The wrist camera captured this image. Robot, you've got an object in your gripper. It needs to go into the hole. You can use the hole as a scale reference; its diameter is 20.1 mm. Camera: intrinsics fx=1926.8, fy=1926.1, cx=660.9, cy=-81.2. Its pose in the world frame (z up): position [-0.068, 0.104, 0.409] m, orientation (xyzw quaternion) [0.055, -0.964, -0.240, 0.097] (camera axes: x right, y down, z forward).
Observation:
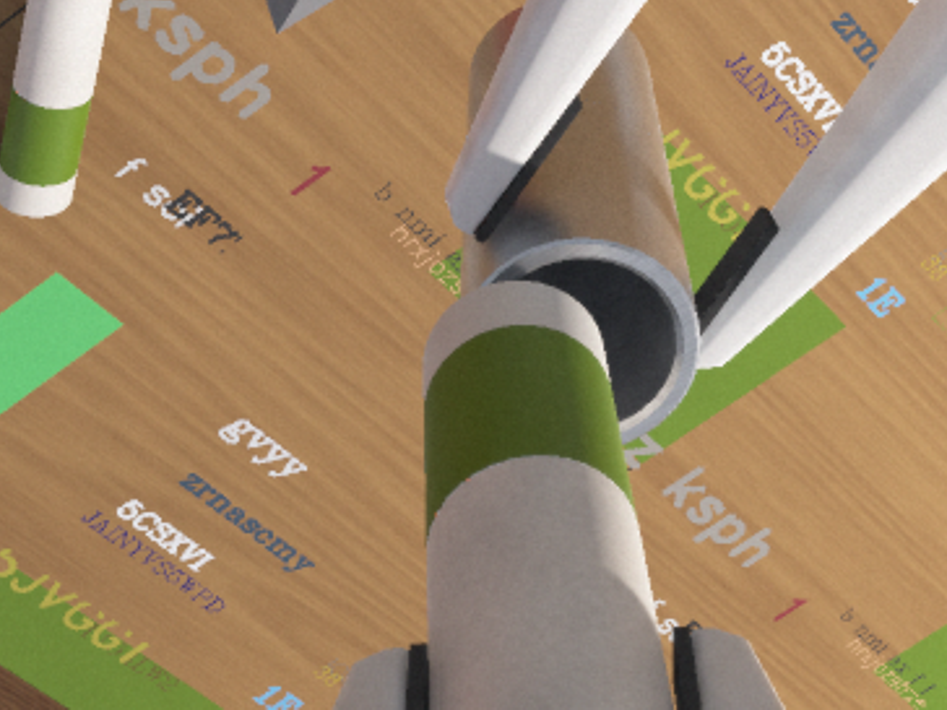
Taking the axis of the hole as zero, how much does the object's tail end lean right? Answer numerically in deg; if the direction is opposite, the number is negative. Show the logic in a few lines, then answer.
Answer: Tip at (513, 360)
30 mm back along its center line: (532, 535)
If it were straight, that would be at (516, 540)
The difference has a component of 16.5 px right
At about 11.61 px/mm, that's 16.5 / 11.61 = 1.4 mm
Its tail end leans asin(1.4 / 30) = 3° that way, so its tip points left
So: 3

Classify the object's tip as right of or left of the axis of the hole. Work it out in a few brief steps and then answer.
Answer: Tip at (513, 360), hole at (579, 349)
Gap along the axis ≈ 1.7 mm
Pushed straight in, it lands at (513, 351)
Its miss has a component of 66.2 px left
Scale that way ≈ 9.8 px/mm
Offset = 66.2 / 9.8 = 6.8 mm
So: Left

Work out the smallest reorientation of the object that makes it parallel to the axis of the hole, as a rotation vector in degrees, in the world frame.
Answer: [-1, 3, 1]

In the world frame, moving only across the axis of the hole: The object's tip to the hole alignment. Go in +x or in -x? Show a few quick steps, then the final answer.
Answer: Move right ≈ 6.8 mm, along [-0.98, -0.16, 0.08]
Move away from the camera ≈ 0.3 mm, along [-0.14, 0.97, 0.19]
x: 6.8 × -0.98 + 0.3 × -0.14 = -6.7 mm
So: -x

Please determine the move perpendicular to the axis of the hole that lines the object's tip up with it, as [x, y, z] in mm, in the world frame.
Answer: [-6.7, -0.8, 0.6]

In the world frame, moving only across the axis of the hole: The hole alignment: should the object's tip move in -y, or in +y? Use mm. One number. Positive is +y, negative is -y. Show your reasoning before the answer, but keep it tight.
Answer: Move right ≈ 6.8 mm, along [-0.98, -0.16, 0.08]
Move away from the camera ≈ 0.3 mm, along [-0.14, 0.97, 0.19]
y: 6.8 × -0.16 + 0.3 × 0.97 = -0.8 mm
So: -0.8

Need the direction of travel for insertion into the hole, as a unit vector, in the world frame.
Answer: [-0.11, 0.17, -0.98]

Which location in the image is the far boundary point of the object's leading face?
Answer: (517, 439)

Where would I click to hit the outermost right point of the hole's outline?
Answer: (677, 344)

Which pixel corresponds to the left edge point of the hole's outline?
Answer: (481, 355)

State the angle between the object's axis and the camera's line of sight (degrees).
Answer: 30 degrees

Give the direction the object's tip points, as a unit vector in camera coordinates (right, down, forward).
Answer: [-0.13, -0.29, 0.95]

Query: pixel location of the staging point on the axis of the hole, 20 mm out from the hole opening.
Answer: (588, 461)

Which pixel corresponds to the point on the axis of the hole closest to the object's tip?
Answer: (580, 358)

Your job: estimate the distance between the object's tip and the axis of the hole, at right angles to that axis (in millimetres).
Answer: 6.8 mm
